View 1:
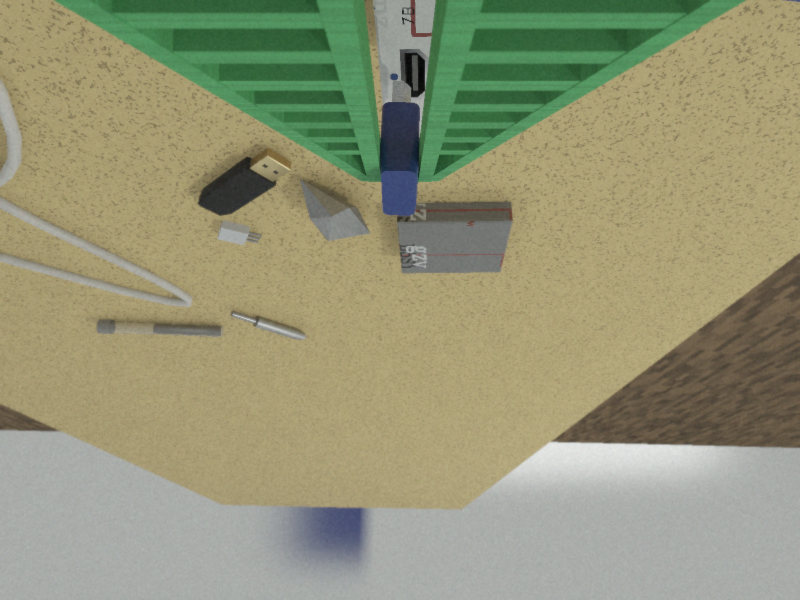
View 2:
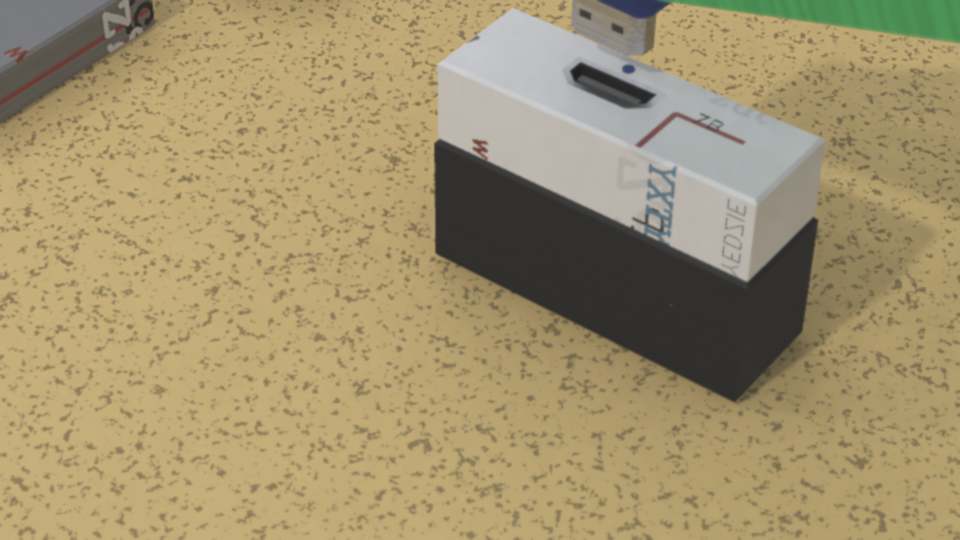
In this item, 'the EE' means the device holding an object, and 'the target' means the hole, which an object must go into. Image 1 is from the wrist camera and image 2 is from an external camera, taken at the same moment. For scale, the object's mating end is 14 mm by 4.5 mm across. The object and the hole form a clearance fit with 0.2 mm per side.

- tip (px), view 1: [402, 101]
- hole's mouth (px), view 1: [415, 75]
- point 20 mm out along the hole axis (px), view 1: [414, 137]
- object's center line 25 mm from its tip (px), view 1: [399, 182]
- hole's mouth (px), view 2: [609, 85]
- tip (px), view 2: [608, 38]
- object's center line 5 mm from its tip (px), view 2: [610, 11]
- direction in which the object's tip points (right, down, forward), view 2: [-0.01, 0.77, 0.64]
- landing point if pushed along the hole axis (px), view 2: [606, 69]
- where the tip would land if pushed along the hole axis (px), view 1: [402, 84]
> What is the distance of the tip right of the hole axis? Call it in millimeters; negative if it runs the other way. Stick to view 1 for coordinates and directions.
-3.2
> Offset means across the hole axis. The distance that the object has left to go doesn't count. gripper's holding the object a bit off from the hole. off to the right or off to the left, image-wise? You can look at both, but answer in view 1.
to the left
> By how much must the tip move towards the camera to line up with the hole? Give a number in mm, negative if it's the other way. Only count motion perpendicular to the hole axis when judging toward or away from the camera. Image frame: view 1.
2.9
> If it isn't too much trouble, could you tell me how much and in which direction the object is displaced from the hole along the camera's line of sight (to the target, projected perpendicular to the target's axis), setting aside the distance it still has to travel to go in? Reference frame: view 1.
2.9 mm away from the camera
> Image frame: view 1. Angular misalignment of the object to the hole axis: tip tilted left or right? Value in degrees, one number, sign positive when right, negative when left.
0.8
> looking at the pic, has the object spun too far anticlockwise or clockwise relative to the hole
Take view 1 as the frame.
clockwise
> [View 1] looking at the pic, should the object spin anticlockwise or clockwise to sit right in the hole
anticlockwise
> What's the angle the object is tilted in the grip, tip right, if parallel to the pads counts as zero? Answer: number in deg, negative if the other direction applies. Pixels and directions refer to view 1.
1.6
